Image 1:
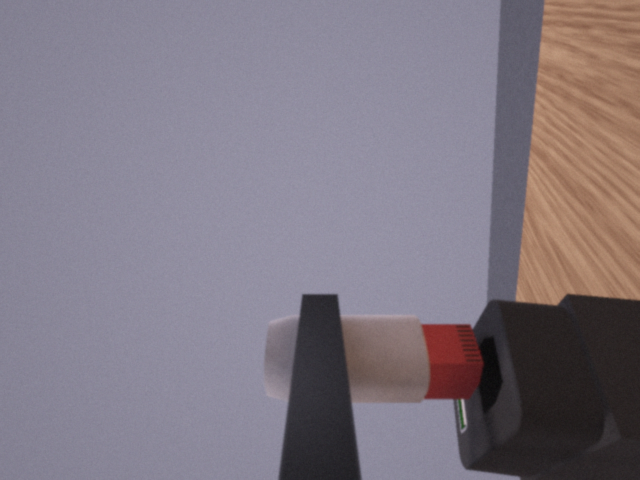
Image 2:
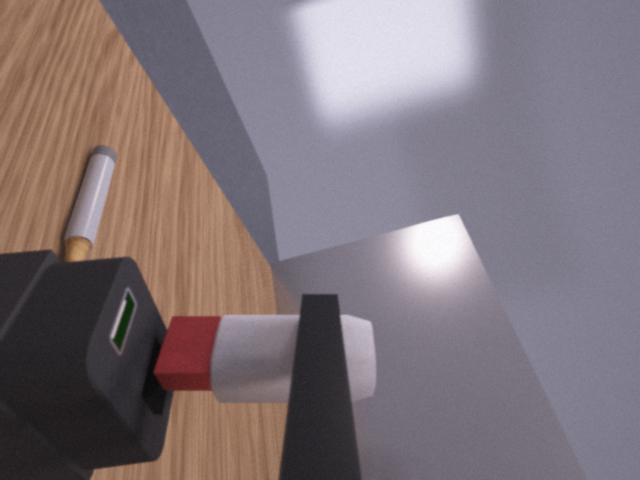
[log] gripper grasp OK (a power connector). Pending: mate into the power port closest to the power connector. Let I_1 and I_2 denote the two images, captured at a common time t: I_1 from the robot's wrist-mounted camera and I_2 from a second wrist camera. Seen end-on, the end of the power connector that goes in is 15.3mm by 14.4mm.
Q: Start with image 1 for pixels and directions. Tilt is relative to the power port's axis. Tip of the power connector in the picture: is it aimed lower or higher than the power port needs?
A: higher
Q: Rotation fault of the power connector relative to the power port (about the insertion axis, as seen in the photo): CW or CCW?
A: CCW
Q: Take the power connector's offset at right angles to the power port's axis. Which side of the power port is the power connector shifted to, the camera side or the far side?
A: The far side, 4.2 mm.
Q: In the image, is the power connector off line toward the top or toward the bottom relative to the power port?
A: Toward the top
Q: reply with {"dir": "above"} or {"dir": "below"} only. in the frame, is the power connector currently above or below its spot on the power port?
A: {"dir": "above"}
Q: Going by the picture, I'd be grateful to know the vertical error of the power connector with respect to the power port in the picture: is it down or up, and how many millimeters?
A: Up, 2.7 mm
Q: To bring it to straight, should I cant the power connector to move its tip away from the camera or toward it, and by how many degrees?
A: Tip toward the camera, 3.7°
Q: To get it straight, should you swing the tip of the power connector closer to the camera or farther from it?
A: closer
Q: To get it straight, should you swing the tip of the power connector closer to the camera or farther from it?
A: closer
